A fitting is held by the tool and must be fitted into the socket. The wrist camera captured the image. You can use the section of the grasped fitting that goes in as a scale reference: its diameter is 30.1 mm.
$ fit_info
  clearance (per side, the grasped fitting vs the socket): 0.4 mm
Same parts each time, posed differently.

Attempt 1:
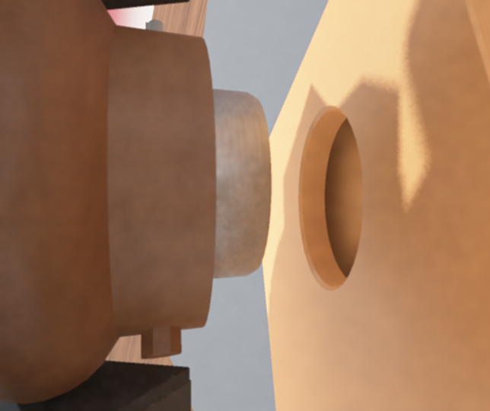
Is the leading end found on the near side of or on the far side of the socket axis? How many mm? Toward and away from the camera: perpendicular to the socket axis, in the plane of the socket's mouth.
Far side, 1.2 mm
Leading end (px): (251, 184)

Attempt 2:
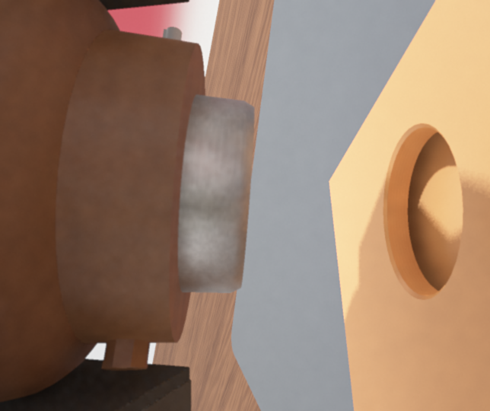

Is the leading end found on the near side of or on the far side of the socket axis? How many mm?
Near side, 1.2 mm
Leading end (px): (247, 197)

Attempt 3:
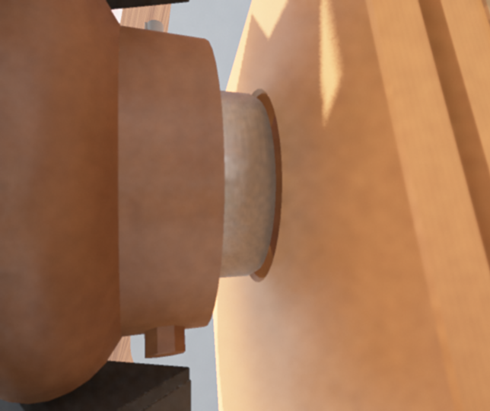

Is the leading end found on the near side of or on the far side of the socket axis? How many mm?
Near side, 0.1 mm
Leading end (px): (251, 185)

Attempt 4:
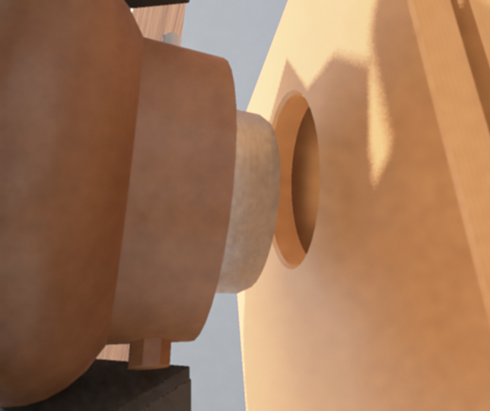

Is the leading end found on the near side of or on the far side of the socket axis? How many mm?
Near side, 2.8 mm
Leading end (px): (251, 203)

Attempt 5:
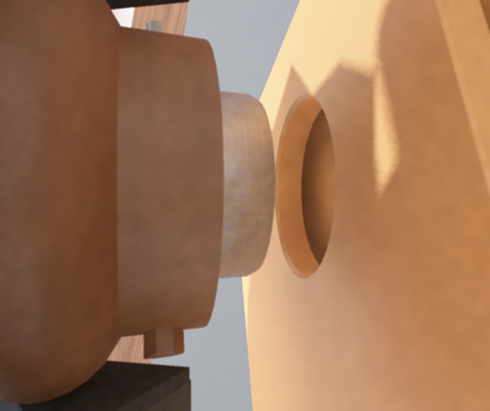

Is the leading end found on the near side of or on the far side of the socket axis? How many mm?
0.0 mm
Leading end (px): (251, 186)
